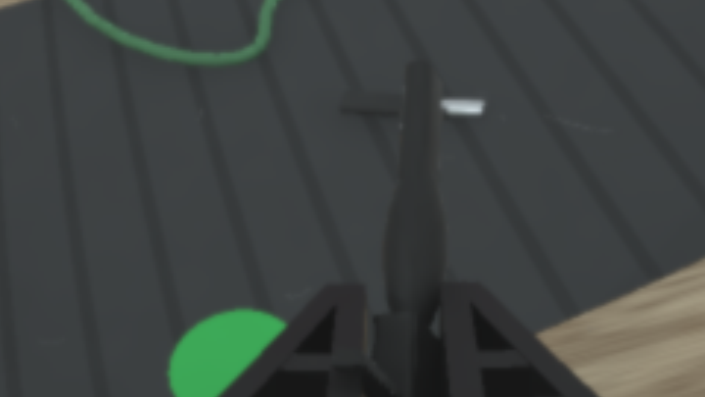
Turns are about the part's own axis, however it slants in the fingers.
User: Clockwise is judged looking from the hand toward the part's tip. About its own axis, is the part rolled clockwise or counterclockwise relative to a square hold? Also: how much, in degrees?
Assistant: 18° counterclockwise
